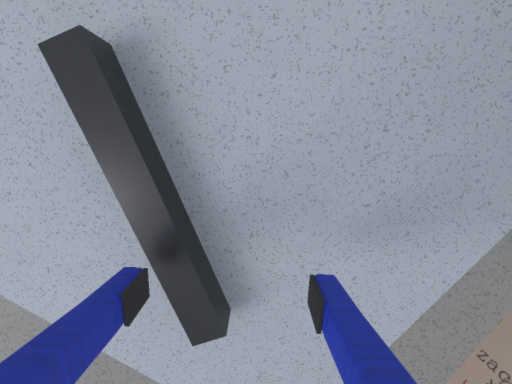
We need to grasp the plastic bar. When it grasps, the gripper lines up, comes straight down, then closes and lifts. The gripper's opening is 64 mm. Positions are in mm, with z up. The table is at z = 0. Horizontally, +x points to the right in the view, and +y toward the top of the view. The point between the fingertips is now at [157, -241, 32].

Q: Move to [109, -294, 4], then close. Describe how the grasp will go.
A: The fingers miss it, and close on air.

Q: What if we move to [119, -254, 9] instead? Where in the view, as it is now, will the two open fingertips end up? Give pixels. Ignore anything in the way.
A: [96, 277] and [222, 281]

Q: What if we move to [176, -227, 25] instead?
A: [198, 242] and [353, 248]
